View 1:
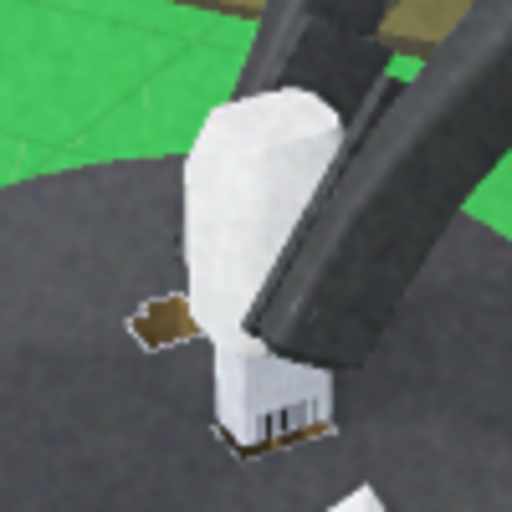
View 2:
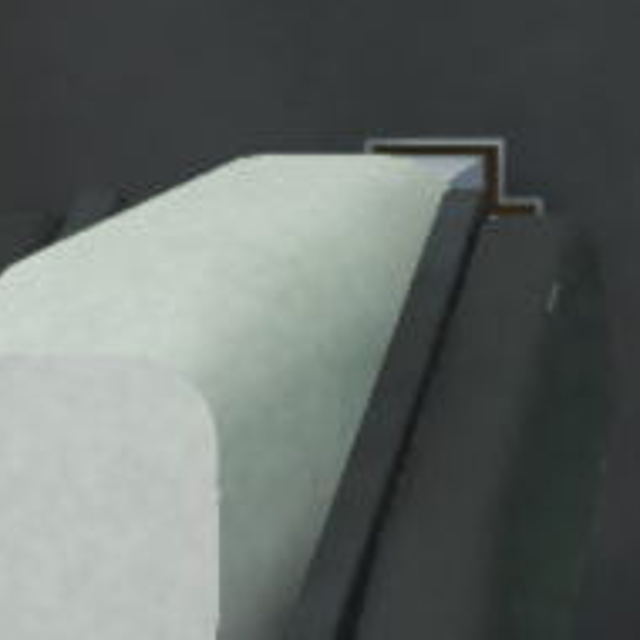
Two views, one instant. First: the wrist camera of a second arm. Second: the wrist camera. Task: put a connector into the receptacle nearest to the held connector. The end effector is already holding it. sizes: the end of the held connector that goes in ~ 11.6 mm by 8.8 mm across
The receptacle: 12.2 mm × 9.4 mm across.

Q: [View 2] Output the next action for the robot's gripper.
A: It's lined up and straight, so slide it straight in.
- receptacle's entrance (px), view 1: [273, 429]
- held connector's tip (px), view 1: [273, 418]
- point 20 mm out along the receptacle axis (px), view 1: [273, 289]
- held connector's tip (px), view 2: [426, 259]
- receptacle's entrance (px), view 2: [435, 252]
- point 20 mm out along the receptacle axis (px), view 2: [302, 354]
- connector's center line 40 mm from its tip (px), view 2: [73, 531]
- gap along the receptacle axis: 2 mm
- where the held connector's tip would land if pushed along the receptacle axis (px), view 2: [435, 252]
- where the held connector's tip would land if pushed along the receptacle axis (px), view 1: [273, 429]
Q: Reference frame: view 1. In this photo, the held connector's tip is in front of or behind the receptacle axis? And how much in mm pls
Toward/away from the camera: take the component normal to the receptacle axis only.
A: 0 mm
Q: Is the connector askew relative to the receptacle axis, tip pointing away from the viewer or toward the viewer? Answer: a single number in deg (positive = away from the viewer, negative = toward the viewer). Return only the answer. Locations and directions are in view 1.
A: 0.0
